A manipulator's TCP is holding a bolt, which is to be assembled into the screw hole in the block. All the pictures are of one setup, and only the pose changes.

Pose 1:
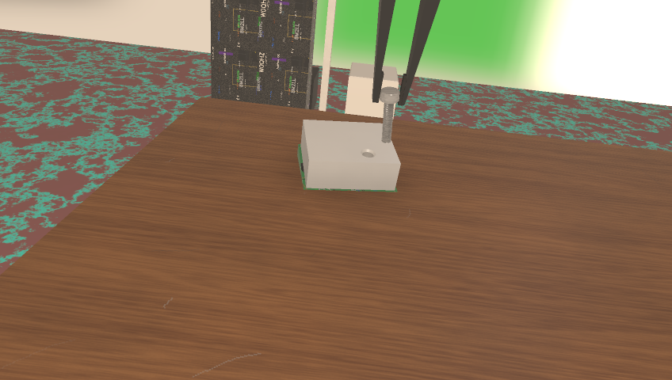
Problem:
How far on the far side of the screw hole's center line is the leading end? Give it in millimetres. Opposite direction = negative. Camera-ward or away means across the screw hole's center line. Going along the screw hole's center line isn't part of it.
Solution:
-3.7

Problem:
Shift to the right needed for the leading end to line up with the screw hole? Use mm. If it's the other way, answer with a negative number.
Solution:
-9.6

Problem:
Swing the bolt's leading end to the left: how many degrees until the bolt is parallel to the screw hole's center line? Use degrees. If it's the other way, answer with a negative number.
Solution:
+6

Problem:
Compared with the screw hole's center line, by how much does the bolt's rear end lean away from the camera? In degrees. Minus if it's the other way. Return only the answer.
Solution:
-1

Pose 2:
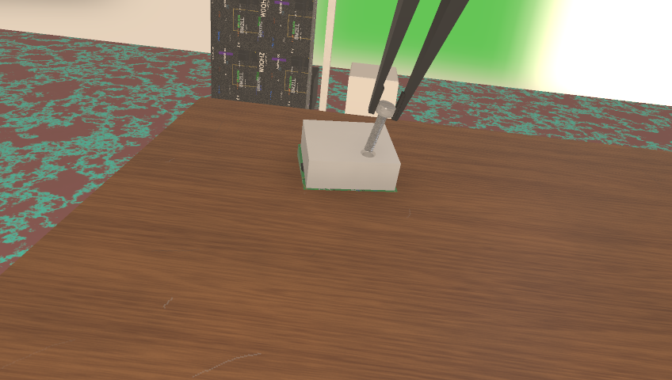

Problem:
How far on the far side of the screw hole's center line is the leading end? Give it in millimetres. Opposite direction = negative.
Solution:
+1.9

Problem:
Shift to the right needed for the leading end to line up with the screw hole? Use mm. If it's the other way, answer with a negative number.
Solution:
+0.3

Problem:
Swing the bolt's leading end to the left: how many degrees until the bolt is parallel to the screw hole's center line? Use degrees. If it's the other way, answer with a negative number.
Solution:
-11

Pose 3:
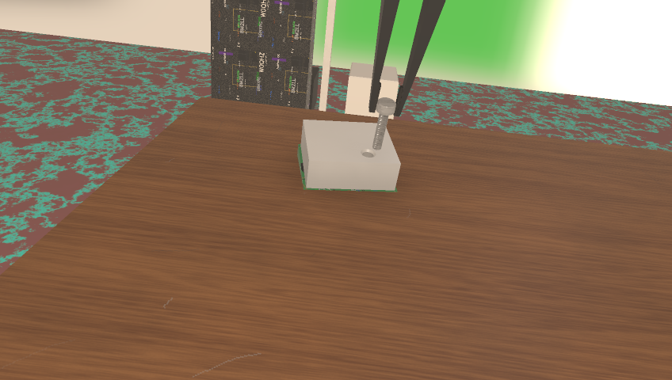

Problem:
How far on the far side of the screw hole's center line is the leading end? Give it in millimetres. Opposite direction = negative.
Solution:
+0.8

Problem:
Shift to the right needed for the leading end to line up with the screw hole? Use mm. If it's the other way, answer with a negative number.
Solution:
-4.6

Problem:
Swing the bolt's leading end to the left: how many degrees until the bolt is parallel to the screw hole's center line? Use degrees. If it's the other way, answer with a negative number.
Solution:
-1

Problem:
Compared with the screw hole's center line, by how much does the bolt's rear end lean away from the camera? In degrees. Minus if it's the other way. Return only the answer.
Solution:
-6

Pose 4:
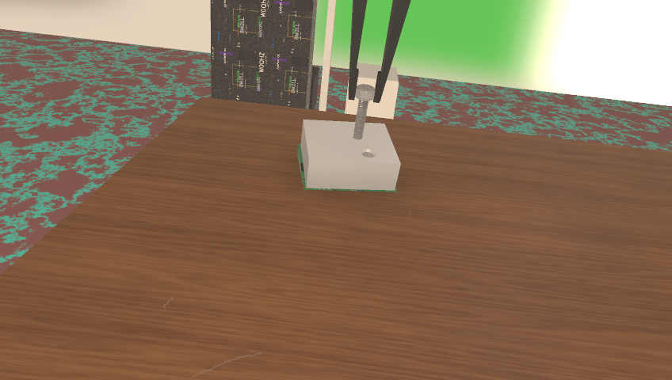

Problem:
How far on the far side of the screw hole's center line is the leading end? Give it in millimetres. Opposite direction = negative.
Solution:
-1.6

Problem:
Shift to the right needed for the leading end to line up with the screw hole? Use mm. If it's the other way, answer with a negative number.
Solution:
+8.3

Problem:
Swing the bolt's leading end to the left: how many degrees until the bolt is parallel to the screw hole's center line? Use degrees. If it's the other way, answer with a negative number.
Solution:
0

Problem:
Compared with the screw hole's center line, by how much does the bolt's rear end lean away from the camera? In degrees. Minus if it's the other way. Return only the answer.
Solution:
0

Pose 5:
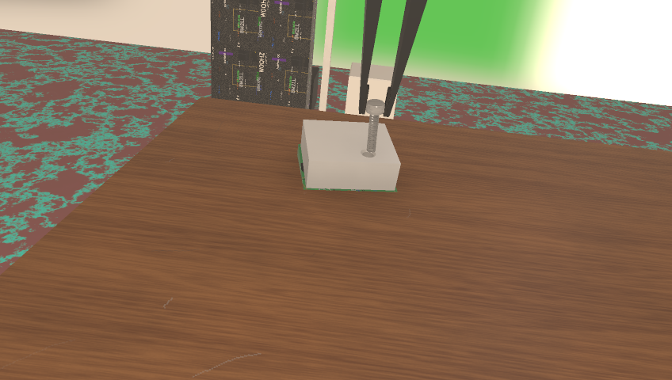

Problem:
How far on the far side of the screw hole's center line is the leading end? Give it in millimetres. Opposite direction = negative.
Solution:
+3.5

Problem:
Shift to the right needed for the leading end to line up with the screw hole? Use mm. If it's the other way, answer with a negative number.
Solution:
-1.4

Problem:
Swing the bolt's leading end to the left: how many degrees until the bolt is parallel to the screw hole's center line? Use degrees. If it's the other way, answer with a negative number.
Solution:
+4

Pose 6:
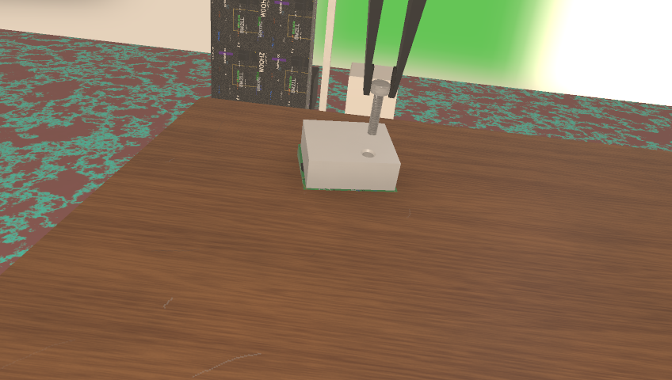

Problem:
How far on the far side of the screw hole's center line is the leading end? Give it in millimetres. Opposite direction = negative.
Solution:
0.0

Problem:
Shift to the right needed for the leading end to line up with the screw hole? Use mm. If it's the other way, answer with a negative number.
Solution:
0.0

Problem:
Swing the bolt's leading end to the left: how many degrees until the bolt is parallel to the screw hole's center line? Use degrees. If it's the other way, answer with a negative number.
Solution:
0

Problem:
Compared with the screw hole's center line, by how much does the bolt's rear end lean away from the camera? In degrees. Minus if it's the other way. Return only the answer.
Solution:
0

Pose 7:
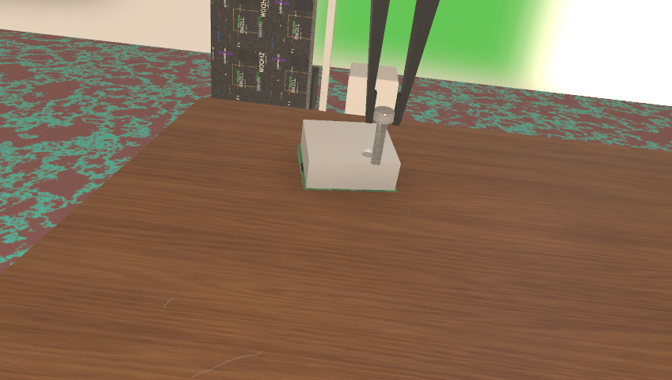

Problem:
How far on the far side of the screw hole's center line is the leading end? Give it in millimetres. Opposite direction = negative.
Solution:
-28.8

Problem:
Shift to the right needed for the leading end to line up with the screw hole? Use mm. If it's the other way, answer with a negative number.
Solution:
-5.4

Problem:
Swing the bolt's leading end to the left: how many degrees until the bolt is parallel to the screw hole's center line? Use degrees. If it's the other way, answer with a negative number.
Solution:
+1

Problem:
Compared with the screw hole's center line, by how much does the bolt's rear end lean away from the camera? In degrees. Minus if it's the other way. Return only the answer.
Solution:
+1

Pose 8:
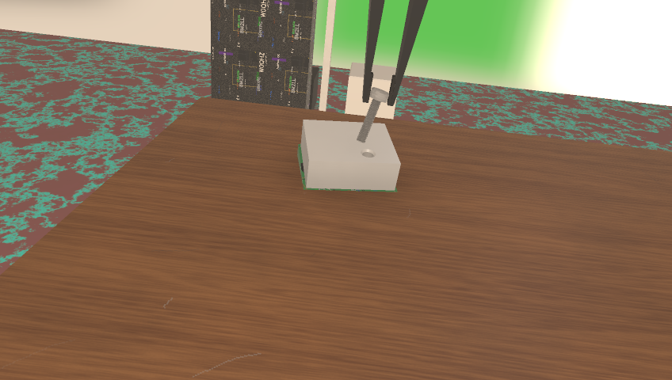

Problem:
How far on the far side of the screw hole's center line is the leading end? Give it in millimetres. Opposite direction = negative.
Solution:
-1.6

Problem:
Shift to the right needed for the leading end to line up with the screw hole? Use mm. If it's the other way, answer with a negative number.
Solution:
+6.1

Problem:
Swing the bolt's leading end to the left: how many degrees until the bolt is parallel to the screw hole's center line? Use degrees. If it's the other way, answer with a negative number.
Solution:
-12

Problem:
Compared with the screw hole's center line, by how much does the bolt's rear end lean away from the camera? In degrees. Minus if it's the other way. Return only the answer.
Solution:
+17
